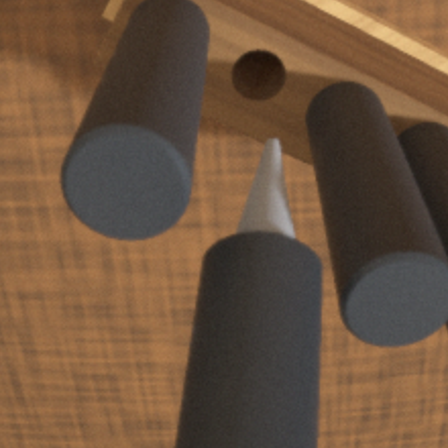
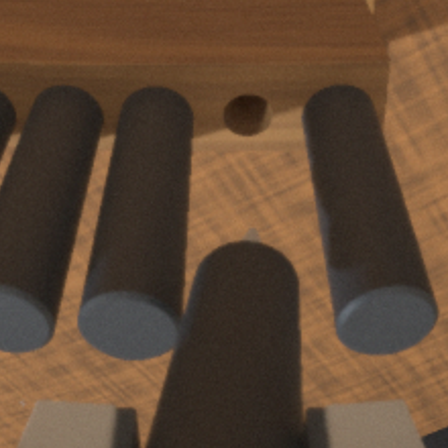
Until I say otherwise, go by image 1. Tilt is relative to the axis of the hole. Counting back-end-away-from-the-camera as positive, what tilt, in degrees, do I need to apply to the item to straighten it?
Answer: -19 degrees
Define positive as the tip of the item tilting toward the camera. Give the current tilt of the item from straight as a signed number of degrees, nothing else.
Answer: 19
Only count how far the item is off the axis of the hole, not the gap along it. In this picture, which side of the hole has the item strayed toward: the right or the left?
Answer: It has strayed toward the right.
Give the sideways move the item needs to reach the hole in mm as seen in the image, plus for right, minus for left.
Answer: -1.9 mm
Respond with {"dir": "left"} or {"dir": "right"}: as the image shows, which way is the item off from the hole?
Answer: {"dir": "right"}
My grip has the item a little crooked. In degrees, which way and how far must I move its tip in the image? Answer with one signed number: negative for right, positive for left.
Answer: 6°
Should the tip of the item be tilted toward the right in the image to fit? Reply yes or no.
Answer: no
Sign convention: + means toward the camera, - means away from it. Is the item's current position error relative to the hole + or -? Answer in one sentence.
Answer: The error is +.
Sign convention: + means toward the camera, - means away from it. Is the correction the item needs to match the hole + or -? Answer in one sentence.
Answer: The correction is -.
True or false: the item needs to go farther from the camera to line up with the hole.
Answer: True
